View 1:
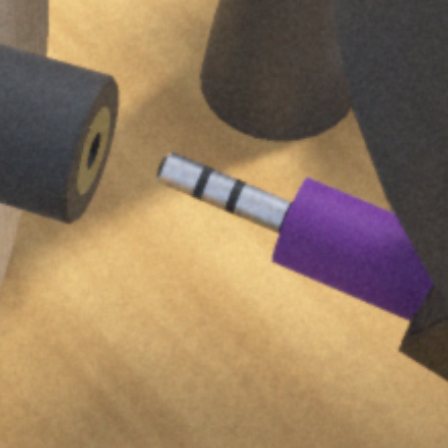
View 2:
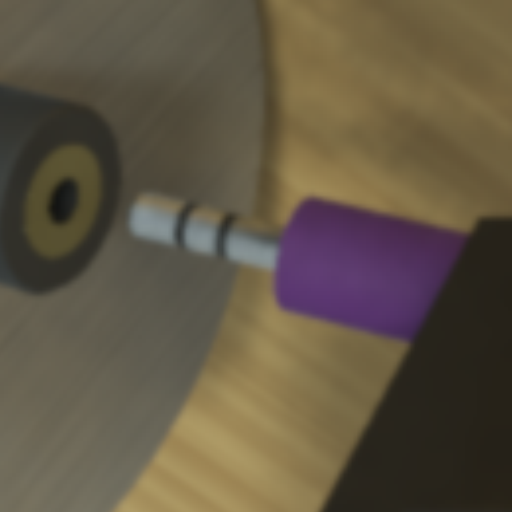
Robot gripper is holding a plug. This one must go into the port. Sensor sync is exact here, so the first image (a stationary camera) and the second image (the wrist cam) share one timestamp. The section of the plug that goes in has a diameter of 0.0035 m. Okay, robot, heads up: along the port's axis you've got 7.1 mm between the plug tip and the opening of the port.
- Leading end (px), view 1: (161, 165)
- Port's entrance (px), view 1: (93, 150)
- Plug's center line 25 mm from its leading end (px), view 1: (393, 263)
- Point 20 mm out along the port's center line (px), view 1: (281, 206)
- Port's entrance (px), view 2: (63, 201)
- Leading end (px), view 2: (136, 212)
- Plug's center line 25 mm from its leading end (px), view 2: (433, 286)
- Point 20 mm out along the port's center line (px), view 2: (278, 262)
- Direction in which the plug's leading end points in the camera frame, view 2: [-0.95, -0.23, 0.19]
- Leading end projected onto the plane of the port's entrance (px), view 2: (62, 191)
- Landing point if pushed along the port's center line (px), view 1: (96, 146)

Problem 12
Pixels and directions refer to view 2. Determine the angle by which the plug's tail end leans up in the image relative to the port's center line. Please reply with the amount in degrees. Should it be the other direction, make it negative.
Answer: 2

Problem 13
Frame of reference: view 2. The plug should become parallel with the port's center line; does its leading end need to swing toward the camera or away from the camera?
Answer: Away

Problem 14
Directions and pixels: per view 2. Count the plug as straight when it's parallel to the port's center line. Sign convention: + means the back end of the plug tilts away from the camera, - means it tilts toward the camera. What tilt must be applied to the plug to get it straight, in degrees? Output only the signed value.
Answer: -7

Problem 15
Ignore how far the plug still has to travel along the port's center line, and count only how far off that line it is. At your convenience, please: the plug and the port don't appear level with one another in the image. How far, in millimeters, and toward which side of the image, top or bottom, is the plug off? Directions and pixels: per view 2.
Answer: Toward the top, 0.7 mm

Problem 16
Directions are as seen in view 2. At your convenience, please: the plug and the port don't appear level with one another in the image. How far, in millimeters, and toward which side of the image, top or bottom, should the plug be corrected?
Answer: Toward the bottom, 0.7 mm

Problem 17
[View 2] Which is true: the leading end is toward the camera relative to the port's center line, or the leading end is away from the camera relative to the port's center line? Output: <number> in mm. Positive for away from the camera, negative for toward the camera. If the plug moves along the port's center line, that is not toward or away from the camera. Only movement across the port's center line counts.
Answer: -0.5

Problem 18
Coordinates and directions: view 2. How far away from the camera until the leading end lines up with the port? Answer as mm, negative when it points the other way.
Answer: 0.5
